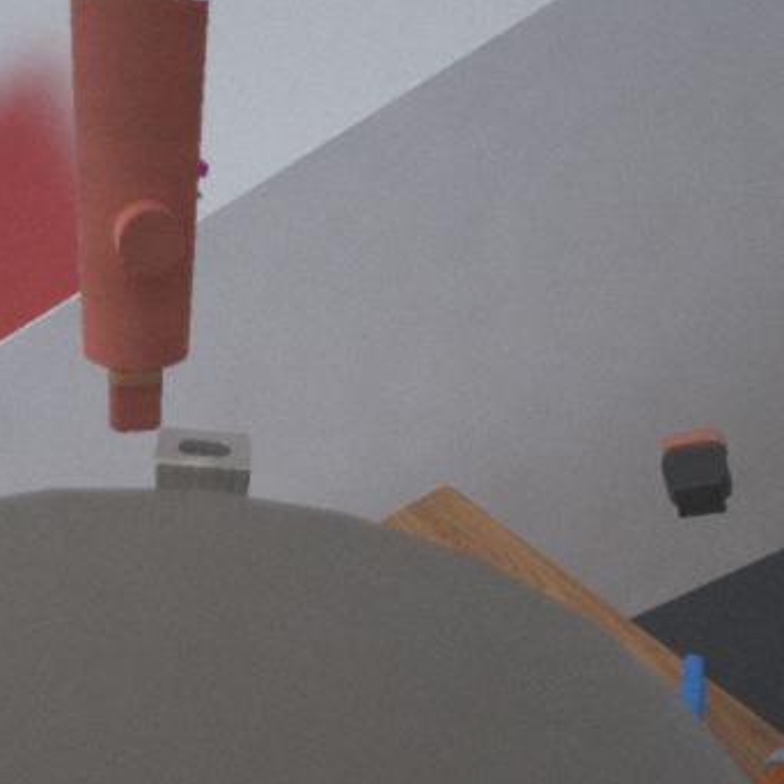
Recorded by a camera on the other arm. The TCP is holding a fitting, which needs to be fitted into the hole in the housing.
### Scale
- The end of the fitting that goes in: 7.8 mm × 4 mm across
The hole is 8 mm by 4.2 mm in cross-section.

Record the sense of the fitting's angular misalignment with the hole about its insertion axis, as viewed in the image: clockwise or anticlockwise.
anticlockwise
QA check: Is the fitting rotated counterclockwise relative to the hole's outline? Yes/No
Yes
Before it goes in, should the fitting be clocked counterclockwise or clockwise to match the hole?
clockwise
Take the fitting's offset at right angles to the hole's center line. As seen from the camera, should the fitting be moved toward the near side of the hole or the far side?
near
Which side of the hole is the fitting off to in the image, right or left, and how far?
Left, 10.4 mm
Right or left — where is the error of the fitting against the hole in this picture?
Left
